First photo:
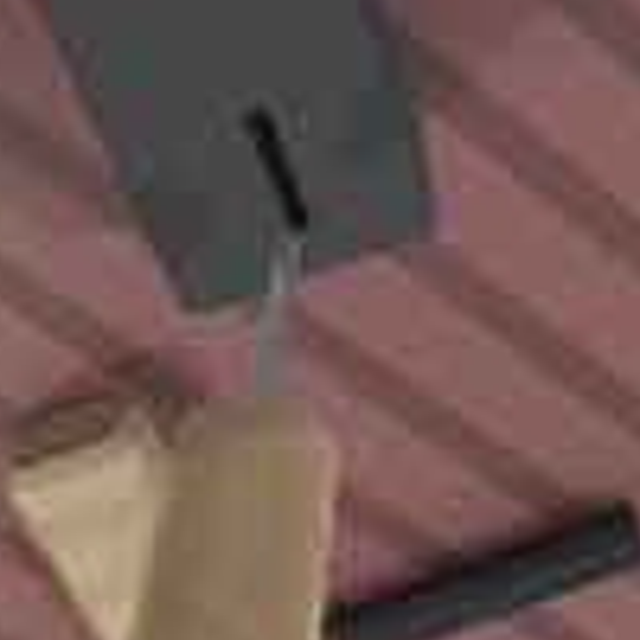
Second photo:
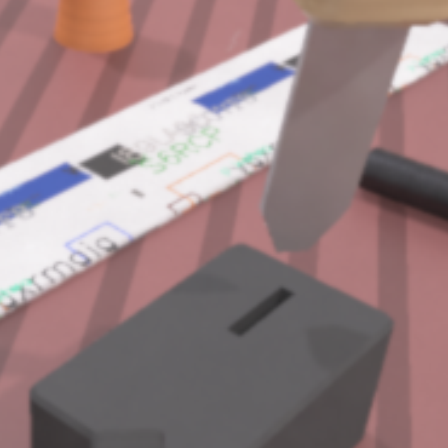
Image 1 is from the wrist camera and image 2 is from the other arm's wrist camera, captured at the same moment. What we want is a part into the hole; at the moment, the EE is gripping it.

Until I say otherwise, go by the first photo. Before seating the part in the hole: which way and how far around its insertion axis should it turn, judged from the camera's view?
counterclockwise 36°
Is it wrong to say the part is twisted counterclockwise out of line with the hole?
Yes
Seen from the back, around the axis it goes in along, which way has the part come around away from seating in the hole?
Clockwise
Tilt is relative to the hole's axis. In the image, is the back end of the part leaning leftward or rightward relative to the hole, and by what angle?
Leftward, 7°
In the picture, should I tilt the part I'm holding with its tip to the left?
Yes
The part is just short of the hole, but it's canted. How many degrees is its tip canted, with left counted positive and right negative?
-7°
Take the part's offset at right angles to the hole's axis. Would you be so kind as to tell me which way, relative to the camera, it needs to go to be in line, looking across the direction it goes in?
Toward the camera
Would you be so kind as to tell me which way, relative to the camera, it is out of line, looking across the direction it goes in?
Away from the camera
